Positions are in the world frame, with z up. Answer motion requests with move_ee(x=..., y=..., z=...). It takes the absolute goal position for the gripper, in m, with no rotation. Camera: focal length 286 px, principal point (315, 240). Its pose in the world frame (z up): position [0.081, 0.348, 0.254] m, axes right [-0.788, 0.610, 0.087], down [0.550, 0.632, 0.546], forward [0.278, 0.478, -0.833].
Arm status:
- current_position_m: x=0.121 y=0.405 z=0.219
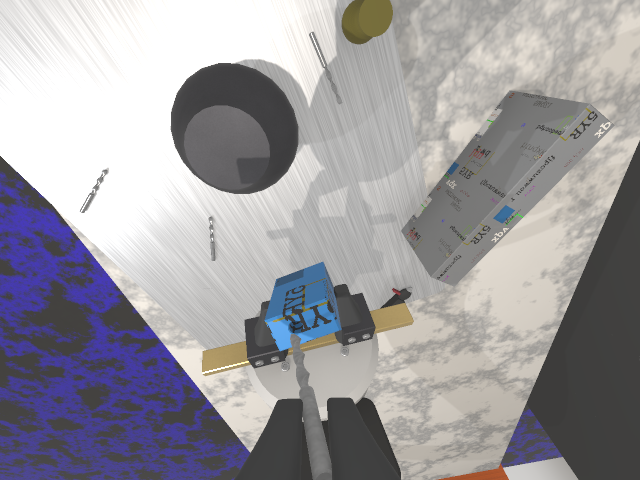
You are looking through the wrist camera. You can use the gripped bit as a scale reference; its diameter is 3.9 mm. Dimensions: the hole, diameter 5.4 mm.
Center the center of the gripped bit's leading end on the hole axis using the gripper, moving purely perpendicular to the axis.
move_ee(x=0.120, y=0.404, z=0.219)
